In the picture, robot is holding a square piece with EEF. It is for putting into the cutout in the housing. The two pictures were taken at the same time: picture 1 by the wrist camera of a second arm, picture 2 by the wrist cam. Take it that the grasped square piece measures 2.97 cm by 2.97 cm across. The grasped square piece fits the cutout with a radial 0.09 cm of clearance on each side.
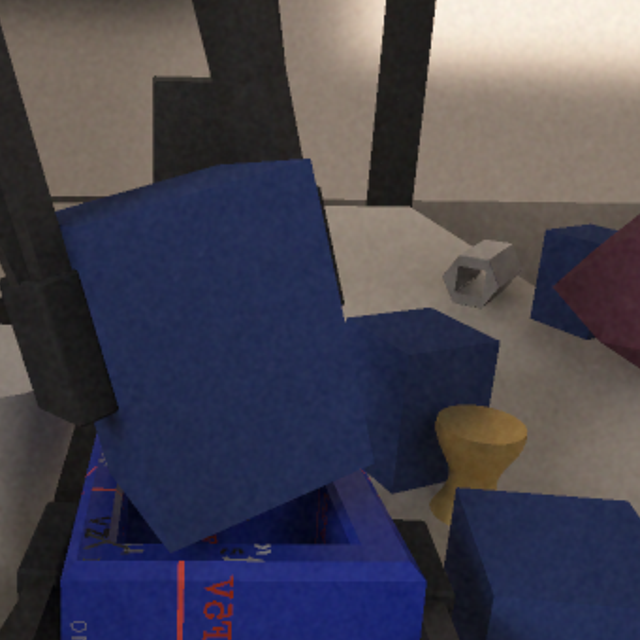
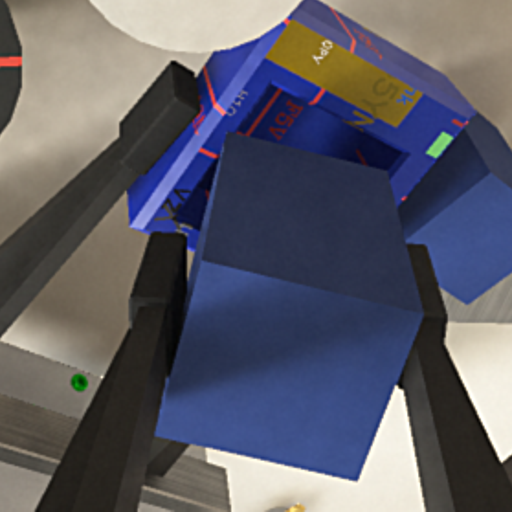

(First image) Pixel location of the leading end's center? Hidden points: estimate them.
(231, 468)

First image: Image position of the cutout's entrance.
(227, 487)

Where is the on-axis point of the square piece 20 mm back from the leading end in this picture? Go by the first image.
(197, 339)

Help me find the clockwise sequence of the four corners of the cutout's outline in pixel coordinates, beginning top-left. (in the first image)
(128, 445), (312, 447), (352, 541), (115, 539)

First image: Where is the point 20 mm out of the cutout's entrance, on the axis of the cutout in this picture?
(232, 360)

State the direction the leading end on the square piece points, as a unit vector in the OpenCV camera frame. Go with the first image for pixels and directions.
[0.24, 0.93, 0.26]

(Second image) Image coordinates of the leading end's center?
(285, 221)

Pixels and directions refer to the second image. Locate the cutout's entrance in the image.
(293, 185)

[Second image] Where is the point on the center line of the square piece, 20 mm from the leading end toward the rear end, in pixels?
(285, 286)

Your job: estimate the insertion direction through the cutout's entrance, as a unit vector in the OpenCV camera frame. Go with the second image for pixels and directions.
[-0.20, -0.46, 0.87]

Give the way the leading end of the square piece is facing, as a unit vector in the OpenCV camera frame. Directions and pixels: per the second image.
[0.04, -0.33, 0.94]

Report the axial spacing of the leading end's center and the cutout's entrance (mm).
5

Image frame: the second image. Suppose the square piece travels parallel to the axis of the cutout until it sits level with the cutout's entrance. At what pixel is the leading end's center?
(279, 204)

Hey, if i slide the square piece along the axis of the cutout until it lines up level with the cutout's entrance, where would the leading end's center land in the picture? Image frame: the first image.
(230, 501)

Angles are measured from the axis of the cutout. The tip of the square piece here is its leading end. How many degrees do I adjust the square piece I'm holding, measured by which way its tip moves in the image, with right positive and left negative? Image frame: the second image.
-10°

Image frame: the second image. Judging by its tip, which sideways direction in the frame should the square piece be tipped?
Left

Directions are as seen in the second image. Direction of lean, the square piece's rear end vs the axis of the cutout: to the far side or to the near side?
Near side

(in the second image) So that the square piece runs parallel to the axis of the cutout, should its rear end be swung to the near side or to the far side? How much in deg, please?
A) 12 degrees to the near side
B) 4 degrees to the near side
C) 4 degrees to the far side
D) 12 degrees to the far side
D

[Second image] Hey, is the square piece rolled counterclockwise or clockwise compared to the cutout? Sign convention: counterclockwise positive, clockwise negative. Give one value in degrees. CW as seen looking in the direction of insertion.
+19

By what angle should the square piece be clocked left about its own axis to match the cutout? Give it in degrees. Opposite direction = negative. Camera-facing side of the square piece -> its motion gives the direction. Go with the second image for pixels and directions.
-19

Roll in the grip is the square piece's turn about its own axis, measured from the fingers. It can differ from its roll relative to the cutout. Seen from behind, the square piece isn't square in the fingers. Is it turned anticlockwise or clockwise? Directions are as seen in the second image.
clockwise

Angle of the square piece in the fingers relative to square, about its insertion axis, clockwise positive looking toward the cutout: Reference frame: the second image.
+13°

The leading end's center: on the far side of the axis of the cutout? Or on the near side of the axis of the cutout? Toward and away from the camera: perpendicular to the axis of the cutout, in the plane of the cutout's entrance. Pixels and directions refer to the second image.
Far side
